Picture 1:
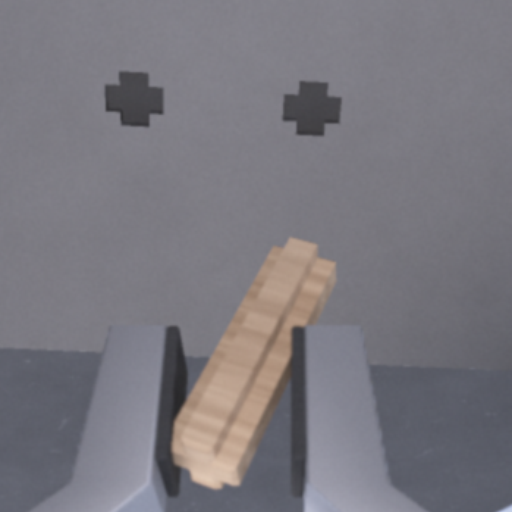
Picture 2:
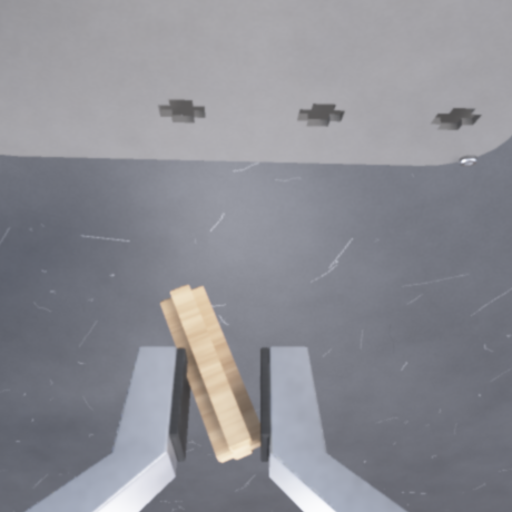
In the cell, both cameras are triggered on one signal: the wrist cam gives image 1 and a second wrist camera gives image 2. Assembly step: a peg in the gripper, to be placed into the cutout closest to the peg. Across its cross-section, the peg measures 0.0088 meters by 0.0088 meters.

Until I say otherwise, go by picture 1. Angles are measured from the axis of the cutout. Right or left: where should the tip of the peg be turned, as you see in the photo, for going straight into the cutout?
left
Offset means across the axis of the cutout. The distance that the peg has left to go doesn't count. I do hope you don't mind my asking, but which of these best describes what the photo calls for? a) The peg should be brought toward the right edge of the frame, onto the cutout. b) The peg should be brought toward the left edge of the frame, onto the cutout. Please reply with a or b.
a
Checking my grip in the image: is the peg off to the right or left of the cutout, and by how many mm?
Left, 2 mm
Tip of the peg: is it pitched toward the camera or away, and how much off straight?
Toward, 15°
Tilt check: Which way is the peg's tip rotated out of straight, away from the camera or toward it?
The tip is rotated 15° toward the camera.
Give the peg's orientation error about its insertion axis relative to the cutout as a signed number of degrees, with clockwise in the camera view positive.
-3°
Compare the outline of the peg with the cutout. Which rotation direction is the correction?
Clockwise
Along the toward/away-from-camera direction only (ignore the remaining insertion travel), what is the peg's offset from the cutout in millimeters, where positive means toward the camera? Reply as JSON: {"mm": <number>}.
{"mm": -4}
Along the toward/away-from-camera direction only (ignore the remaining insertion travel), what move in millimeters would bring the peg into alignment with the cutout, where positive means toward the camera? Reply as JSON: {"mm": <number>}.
{"mm": 4}
